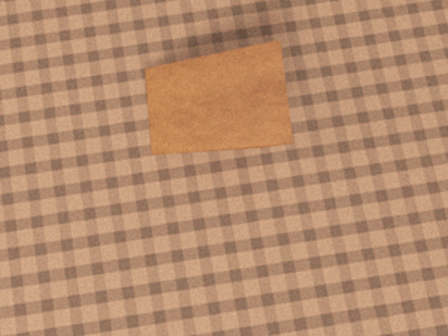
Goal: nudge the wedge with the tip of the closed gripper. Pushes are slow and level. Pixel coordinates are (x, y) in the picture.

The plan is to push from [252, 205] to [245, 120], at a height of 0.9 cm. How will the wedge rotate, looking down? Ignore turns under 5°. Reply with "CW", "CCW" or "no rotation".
CCW
